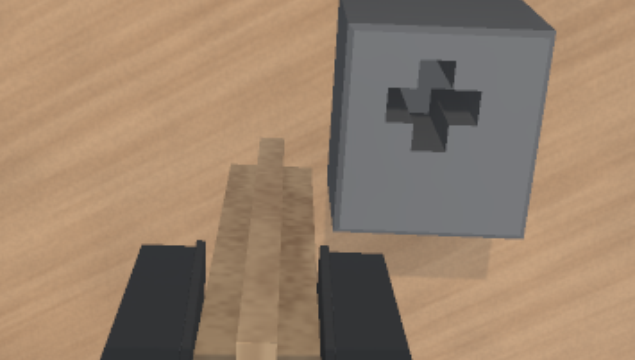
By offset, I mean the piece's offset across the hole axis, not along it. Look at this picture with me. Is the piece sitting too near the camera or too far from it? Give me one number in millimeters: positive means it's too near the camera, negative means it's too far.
-5.0 mm
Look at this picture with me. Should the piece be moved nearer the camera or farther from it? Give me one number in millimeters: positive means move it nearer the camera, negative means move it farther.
+5.0 mm
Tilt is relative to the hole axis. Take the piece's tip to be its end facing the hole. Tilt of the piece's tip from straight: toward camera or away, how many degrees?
Away, 2.4°
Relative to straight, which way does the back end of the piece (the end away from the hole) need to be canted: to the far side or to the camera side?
Far side
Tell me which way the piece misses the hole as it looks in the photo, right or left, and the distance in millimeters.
Left, 28.5 millimeters
